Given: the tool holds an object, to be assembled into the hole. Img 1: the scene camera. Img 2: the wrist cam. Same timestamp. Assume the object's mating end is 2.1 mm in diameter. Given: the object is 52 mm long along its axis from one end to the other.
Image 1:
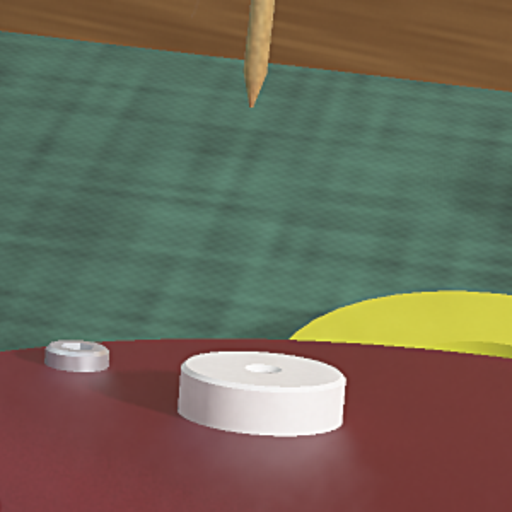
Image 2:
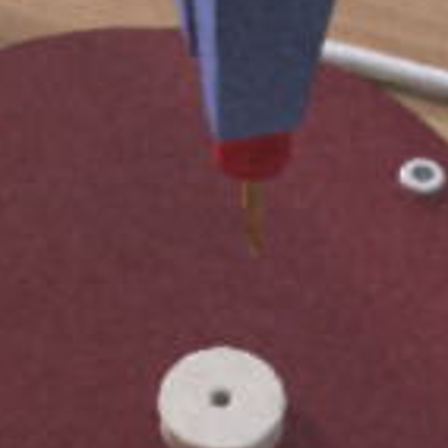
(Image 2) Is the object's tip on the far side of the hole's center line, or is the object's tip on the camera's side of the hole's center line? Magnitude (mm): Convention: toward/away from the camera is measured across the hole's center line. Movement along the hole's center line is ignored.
2.7 mm to the far side
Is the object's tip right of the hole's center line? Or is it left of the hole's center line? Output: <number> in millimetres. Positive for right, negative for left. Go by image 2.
+3.2
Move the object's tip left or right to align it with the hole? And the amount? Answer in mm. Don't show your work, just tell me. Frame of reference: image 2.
3.2 mm left
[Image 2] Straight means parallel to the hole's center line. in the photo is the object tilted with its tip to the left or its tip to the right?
right
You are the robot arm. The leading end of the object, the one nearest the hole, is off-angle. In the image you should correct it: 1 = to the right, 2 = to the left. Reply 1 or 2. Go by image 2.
2
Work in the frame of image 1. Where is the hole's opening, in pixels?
[263, 368]
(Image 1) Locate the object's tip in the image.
[251, 107]
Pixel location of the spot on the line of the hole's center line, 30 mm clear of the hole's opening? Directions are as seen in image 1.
[290, 35]
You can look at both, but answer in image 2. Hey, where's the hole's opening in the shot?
[222, 397]
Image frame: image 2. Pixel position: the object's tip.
[254, 254]
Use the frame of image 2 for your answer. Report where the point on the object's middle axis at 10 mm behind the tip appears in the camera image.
[253, 190]
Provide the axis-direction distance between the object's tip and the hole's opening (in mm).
23.8
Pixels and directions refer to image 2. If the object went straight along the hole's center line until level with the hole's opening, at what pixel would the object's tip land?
[250, 379]
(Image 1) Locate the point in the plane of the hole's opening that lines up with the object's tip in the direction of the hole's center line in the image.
[230, 373]
